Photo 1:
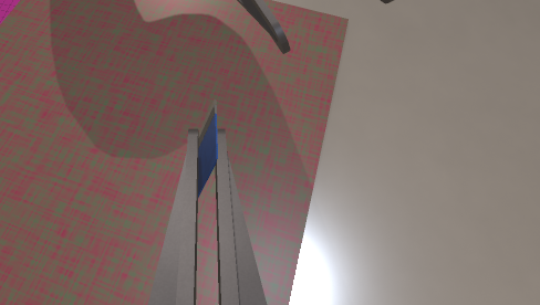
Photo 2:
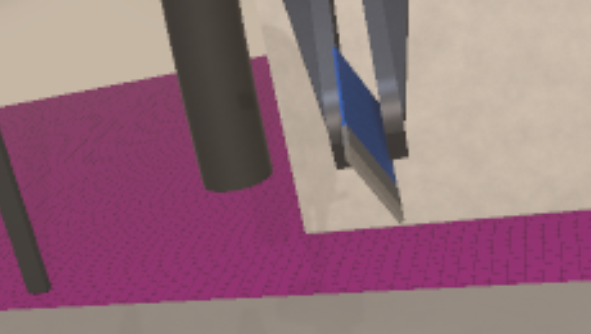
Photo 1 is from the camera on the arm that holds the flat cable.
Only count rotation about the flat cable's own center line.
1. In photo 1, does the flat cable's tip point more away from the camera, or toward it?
away

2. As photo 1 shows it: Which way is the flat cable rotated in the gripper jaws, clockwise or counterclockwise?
clockwise
